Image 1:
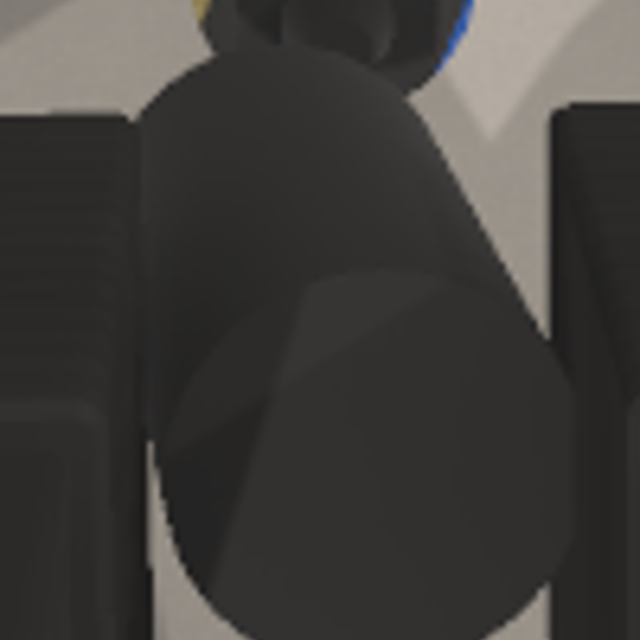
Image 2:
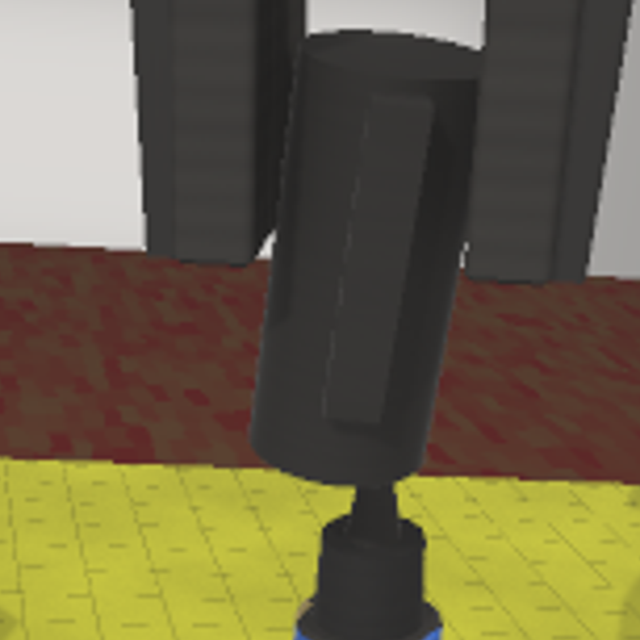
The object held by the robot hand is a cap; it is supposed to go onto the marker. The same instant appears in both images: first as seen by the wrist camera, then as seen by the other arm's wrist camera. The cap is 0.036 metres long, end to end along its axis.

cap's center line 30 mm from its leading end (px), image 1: x=357, y=425
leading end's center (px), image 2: x=335, y=448
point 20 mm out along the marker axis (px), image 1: x=349, y=170
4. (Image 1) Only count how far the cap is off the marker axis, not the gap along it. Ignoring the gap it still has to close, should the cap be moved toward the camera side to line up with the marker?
Yes
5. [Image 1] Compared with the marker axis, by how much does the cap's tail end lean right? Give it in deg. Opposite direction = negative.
+6
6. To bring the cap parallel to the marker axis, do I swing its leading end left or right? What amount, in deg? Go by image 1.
right, 6°
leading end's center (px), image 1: x=275, y=210
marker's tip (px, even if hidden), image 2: x=376, y=478
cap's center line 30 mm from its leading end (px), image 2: x=387, y=123
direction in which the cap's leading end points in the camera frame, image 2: [-0.08, 0.84, 0.54]
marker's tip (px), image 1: x=339, y=54
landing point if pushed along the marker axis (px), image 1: x=275, y=177
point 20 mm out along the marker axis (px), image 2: x=388, y=278
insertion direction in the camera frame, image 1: [-0.01, -0.24, 0.97]
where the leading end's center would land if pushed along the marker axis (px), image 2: x=333, y=502
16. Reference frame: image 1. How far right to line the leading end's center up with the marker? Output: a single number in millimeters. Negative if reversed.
+3
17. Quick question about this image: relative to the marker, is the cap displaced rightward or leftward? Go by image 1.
It's displaced leftward.
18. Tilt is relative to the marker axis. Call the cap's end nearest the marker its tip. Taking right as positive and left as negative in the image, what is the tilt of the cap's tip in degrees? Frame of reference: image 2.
-6°
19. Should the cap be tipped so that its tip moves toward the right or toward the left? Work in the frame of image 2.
Its tip should move toward the right.
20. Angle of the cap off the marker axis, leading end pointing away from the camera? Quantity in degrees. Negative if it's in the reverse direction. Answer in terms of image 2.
+1
